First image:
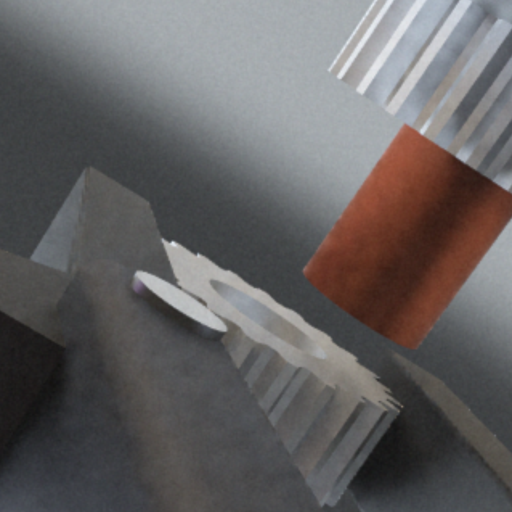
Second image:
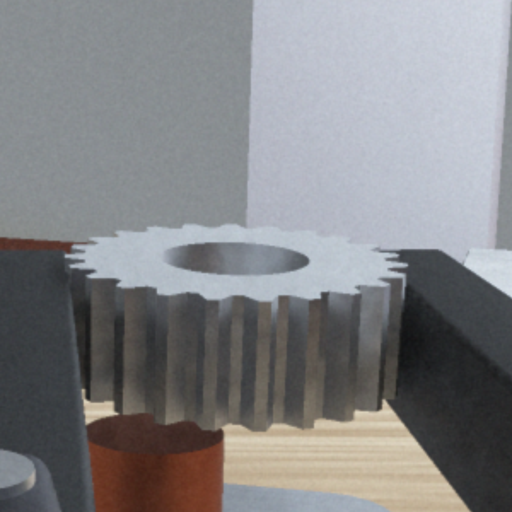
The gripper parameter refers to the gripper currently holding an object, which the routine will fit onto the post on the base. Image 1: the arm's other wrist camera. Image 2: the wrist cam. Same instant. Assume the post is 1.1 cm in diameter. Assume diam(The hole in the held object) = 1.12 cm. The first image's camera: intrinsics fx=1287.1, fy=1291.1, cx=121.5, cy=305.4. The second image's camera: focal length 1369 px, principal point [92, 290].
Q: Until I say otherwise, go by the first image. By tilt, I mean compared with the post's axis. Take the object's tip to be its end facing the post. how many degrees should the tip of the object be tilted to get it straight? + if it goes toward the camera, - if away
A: +3°

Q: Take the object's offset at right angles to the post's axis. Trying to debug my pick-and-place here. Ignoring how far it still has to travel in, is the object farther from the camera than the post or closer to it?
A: Closer

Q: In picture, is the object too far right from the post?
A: No

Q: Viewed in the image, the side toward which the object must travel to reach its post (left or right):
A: Right

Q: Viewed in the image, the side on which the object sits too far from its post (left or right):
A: Left
